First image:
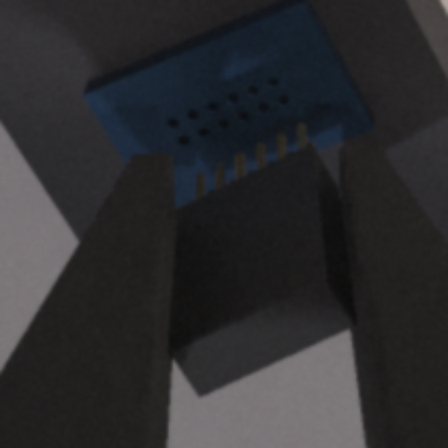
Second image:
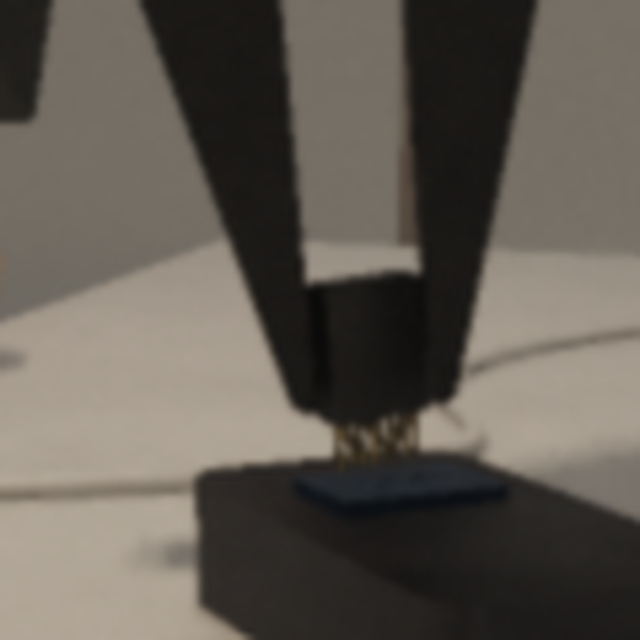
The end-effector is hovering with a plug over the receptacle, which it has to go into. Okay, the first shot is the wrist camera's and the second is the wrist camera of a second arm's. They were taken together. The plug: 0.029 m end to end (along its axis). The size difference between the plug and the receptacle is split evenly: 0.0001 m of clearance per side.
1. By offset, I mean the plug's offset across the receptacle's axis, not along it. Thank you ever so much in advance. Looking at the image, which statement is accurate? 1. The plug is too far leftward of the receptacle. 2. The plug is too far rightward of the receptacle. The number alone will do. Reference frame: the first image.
2

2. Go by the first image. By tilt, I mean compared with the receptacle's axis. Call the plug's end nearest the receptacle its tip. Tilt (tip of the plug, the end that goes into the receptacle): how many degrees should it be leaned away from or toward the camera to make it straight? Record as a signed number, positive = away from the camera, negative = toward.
-4°

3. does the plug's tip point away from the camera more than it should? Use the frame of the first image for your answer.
yes

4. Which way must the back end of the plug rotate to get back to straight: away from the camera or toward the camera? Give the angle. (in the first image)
Away from the camera, 4°

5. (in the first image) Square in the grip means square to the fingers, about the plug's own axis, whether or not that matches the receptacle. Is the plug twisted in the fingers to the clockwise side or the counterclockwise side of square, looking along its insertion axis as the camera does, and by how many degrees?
the counterclockwise side, 27 degrees

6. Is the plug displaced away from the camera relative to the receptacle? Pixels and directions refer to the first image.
Yes

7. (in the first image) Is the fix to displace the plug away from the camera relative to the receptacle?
No

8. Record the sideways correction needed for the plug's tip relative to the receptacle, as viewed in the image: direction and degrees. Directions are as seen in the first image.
Right, 5°
